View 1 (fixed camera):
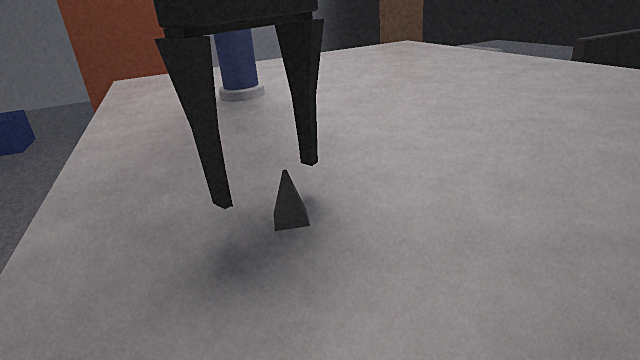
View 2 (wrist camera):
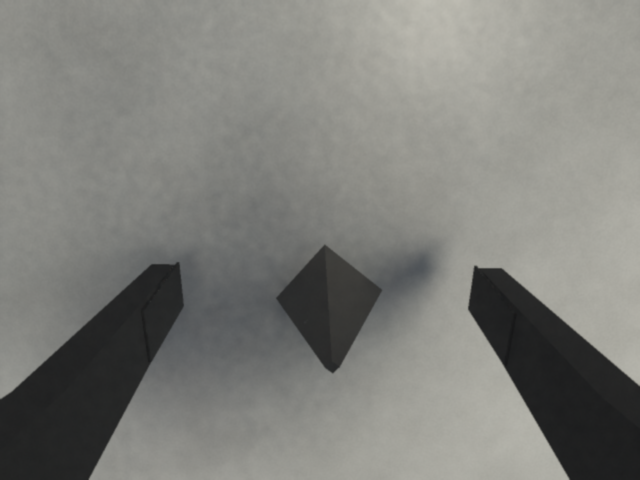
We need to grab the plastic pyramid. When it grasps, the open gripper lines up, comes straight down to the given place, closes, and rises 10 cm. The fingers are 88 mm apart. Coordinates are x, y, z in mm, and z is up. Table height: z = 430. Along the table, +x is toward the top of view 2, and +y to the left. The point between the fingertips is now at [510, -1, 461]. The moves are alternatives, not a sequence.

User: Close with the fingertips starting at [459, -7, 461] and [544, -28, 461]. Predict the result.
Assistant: A finger catches its edge, and pushes it aside.

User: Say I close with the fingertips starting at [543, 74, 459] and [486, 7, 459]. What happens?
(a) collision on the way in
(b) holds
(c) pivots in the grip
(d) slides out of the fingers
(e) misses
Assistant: a

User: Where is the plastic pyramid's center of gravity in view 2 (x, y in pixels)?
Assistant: [329, 310]
